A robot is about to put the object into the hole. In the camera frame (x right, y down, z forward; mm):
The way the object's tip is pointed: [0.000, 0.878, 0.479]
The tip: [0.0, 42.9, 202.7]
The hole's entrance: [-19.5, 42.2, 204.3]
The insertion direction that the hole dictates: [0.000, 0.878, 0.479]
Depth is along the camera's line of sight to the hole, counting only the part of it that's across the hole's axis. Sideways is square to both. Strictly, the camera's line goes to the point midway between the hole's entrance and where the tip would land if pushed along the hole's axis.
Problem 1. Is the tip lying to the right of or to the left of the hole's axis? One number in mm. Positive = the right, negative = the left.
19
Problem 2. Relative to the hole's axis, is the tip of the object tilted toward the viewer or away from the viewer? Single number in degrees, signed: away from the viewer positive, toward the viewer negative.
0
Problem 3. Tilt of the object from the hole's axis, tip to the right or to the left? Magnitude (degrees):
0°
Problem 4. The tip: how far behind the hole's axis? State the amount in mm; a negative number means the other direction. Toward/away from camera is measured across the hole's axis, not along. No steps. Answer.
-3
